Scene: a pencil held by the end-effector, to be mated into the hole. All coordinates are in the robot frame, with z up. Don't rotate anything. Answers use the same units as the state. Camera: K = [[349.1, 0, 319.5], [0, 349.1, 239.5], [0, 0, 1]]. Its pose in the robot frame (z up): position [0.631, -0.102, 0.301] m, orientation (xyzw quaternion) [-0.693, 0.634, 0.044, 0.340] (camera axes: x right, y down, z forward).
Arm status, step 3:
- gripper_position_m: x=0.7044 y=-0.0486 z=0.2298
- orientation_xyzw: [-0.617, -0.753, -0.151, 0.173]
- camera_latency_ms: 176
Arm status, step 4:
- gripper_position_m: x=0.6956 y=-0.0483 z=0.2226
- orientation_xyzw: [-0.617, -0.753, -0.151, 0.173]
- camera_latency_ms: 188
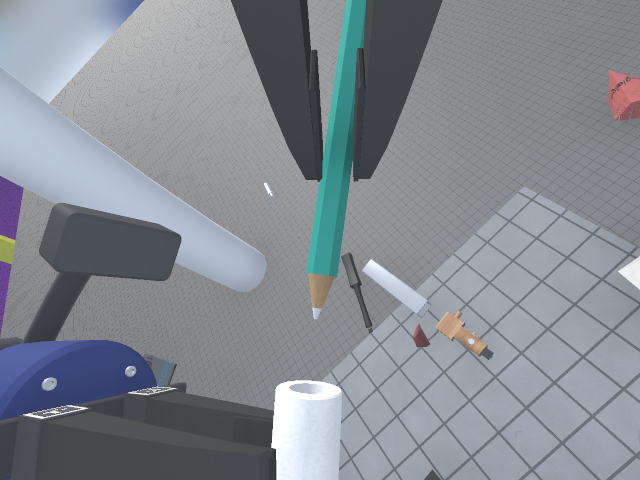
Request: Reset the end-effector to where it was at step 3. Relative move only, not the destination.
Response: x=0.0088 y=-0.0003 z=0.0072
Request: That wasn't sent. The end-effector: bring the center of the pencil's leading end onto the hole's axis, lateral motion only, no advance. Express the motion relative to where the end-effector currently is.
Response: x=0.0003 y=0.0015 z=-0.0011
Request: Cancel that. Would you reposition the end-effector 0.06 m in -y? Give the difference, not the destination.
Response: x=0.0000 y=-0.0600 z=0.0000
